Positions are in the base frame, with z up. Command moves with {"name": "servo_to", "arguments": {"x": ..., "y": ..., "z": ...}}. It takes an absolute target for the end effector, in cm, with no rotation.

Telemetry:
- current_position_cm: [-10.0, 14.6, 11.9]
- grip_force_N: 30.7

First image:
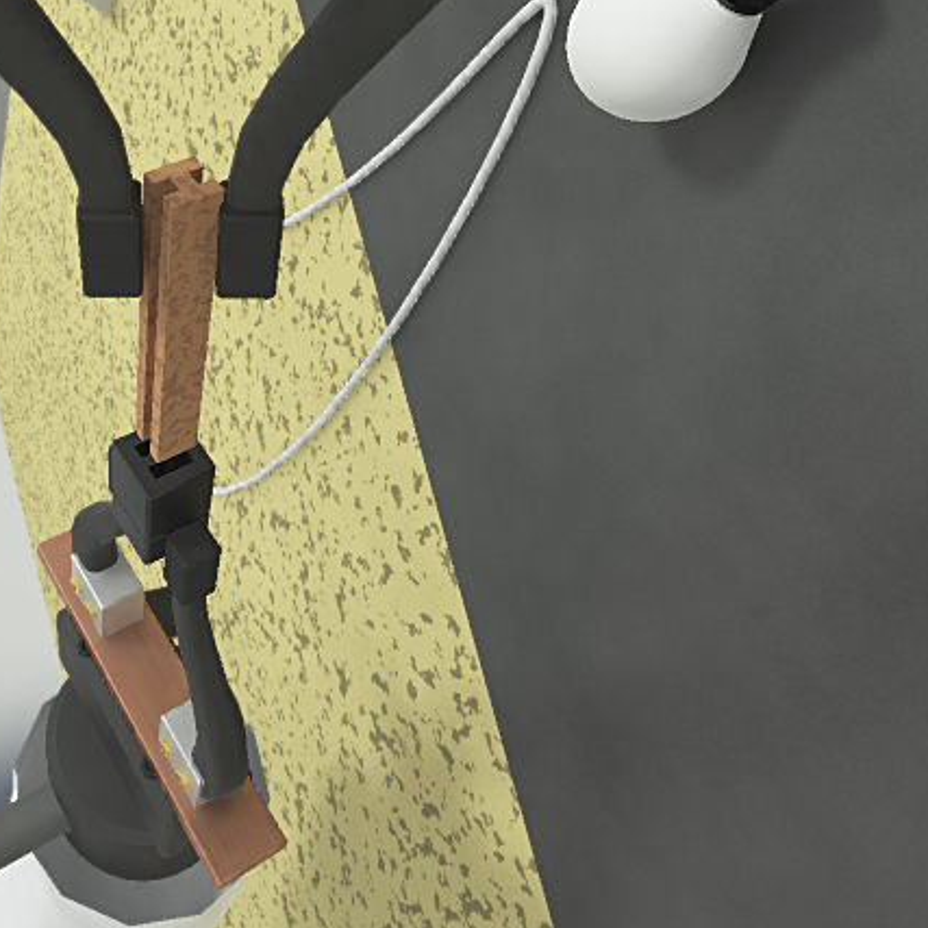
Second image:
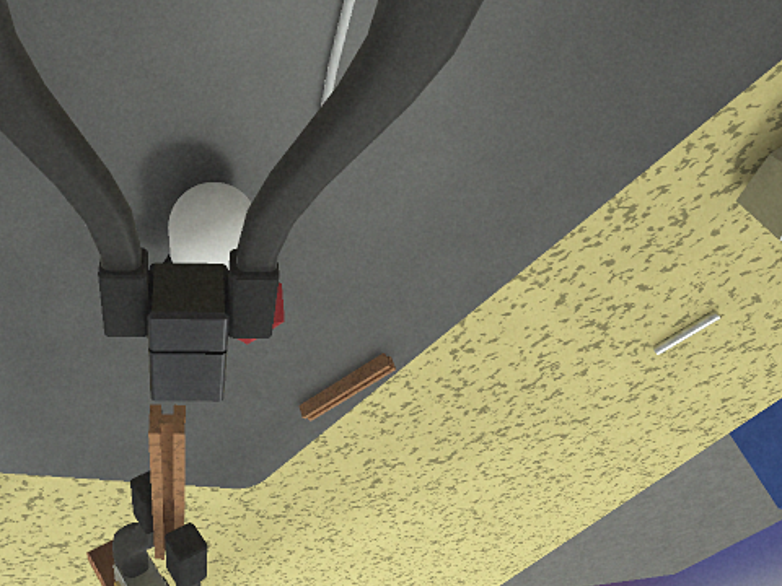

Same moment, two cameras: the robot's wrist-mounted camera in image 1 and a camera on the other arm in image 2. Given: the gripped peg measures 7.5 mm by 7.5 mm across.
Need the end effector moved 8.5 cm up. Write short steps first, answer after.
Now at [-10.0, 14.6, 11.9]
Move by [0.0, 0.0, 8.5]
x: -10.0 + 0.0 = -10.0
y: 14.6 + 0.0 = 14.6
z: 11.9 + 8.5 = 20.4
=> {"name": "servo_to", "arguments": {"x": -10.0, "y": 14.6, "z": 20.4}}
